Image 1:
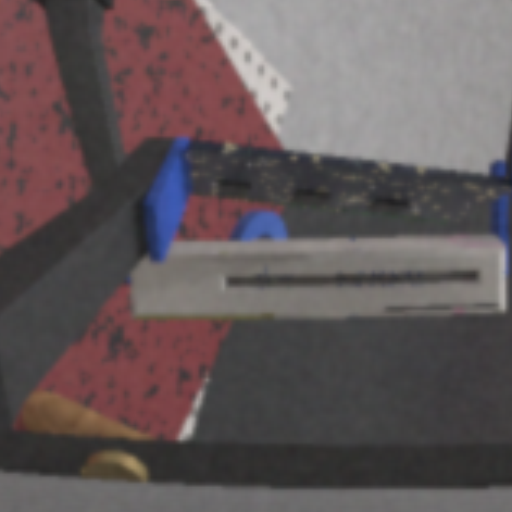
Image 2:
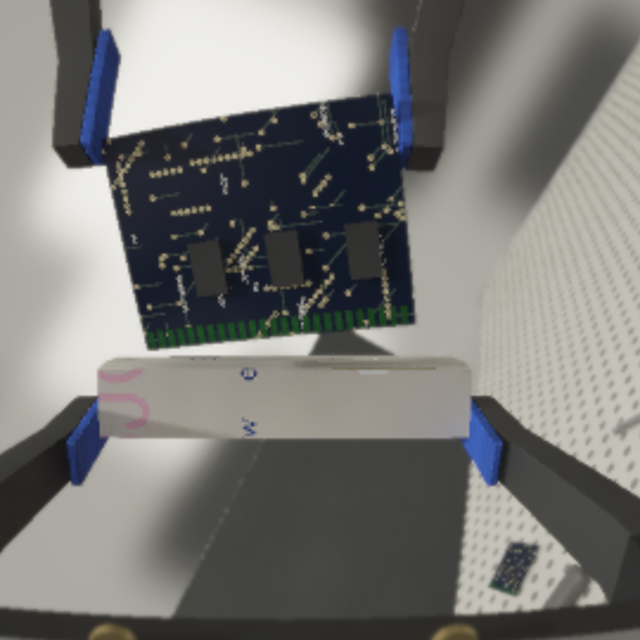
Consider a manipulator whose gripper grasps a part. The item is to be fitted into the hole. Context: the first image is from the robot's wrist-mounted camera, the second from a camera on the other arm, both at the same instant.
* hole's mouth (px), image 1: (351, 280)
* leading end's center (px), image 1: (321, 206)
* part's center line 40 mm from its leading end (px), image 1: (355, 165)
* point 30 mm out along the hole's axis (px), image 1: (355, 319)
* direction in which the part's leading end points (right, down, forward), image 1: [-0.15, 0.20, 0.97]
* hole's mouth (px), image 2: (251, 358)
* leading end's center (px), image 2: (277, 336)
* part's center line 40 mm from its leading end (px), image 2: (241, 121)
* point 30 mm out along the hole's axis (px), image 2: (250, 216)
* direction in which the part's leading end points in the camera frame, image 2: [0.15, 0.88, 0.44]
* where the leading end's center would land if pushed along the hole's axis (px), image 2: (277, 367)
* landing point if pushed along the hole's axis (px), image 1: (321, 202)
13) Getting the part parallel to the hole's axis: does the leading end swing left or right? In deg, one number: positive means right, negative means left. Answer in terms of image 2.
-9.1
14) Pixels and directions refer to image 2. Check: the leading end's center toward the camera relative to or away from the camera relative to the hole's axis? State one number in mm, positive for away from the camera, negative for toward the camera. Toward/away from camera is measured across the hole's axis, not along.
-16.5
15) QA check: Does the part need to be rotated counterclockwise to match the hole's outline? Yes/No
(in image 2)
Yes
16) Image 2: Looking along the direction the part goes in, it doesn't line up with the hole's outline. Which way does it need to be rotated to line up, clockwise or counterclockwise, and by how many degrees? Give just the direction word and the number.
counterclockwise 7.8
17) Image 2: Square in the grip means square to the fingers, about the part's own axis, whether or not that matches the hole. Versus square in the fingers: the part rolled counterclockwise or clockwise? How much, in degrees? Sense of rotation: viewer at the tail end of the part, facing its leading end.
clockwise, 4.7°
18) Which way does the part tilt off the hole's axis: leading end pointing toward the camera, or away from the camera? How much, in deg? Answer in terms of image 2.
away, 16.8°
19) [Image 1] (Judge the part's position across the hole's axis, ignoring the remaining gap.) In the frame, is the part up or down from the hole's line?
It's up from the line in the frame.
